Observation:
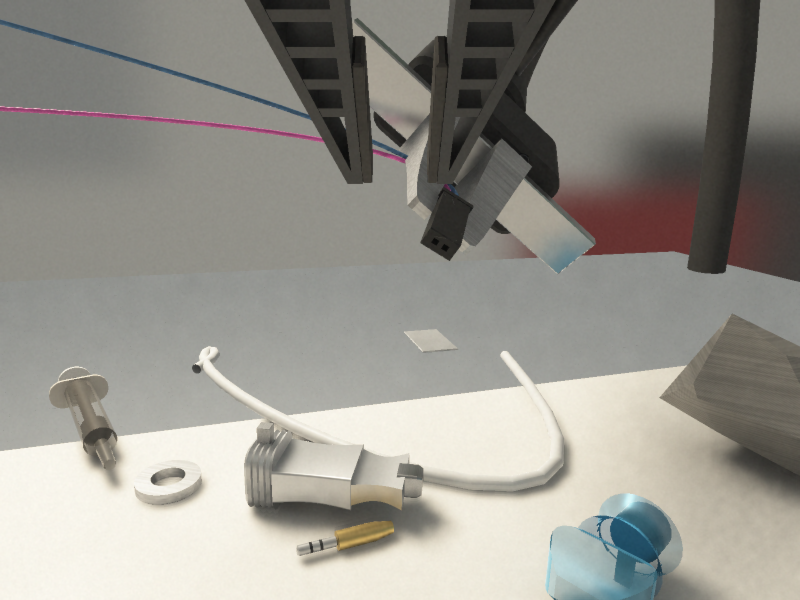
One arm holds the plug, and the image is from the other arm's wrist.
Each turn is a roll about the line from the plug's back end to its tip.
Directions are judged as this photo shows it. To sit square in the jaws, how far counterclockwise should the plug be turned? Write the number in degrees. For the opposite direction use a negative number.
-10
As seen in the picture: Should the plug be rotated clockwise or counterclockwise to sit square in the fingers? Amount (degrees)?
10° clockwise
